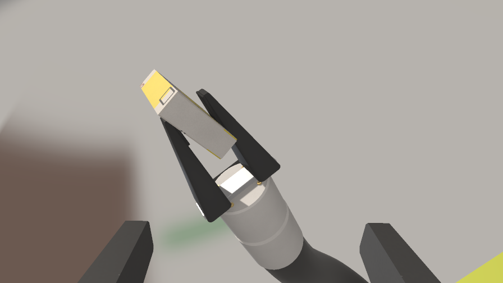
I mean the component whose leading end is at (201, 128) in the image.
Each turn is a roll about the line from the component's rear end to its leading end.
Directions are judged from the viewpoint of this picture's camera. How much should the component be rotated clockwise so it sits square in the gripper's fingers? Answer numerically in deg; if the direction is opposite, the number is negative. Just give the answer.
17
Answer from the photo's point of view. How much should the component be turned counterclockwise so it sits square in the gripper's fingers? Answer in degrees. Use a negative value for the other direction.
-17
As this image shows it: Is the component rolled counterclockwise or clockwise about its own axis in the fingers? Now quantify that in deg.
Counterclockwise, 17°
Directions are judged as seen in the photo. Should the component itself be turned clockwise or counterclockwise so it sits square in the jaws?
Clockwise
